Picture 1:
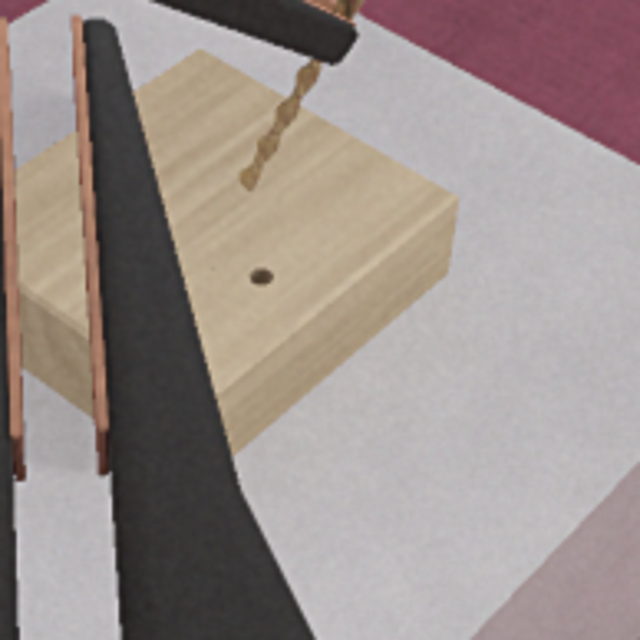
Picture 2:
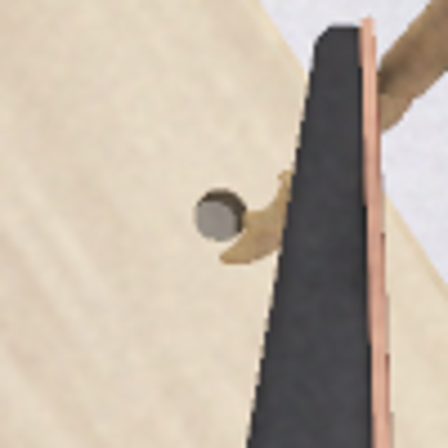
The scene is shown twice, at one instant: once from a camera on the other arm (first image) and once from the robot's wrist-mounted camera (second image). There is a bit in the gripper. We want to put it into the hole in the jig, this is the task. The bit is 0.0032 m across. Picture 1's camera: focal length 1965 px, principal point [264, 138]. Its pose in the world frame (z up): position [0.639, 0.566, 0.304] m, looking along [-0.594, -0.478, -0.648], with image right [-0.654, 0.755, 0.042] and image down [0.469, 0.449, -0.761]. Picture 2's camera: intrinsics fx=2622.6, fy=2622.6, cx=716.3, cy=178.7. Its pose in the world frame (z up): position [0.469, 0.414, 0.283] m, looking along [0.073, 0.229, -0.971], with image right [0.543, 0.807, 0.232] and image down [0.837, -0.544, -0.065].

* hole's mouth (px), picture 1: [261, 276]
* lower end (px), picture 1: [245, 183]
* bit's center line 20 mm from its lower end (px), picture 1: [293, 99]
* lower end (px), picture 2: [241, 252]
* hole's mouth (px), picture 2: [220, 215]
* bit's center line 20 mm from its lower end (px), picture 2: [333, 151]
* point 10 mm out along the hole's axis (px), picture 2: [227, 208]
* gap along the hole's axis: 20.7 mm
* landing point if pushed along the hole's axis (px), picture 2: [225, 263]
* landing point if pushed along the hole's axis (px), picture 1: [240, 281]
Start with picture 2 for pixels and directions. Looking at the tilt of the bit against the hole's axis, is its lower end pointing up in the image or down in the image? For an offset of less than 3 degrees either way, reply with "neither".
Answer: down
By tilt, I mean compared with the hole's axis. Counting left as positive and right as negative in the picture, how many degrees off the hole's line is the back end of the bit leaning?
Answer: -12.4°
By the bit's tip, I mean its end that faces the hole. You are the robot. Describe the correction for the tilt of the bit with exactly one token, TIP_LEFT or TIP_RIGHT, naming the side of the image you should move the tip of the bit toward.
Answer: TIP_RIGHT
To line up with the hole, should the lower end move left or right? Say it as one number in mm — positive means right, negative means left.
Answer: -0.4
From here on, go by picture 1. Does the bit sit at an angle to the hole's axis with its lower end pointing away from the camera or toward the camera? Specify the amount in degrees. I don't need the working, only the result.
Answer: 7.7 degrees away
